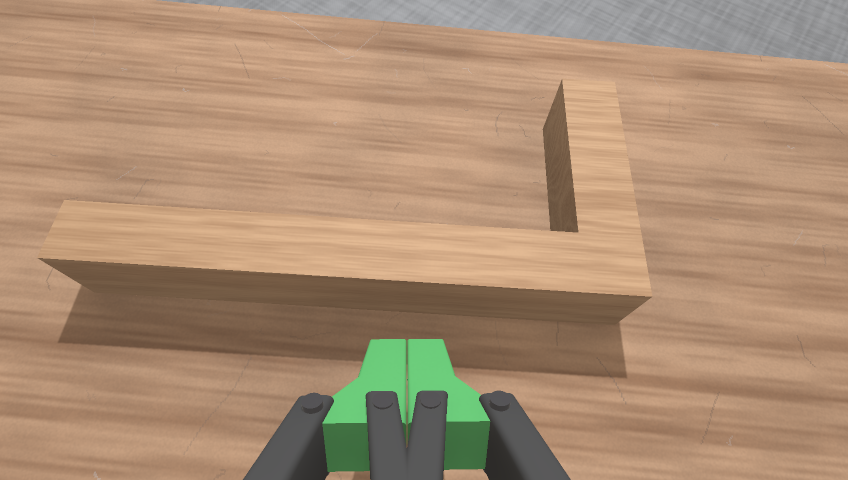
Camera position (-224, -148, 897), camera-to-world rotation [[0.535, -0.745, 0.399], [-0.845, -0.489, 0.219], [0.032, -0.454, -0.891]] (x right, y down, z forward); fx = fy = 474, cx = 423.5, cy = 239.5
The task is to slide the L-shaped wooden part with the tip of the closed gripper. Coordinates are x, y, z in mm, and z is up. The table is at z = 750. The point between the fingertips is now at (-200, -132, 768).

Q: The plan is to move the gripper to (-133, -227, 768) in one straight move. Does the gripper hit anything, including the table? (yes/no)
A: no

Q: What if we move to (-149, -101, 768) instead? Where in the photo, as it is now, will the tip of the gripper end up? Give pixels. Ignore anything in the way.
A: (413, 177)

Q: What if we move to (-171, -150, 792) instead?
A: (535, 279)
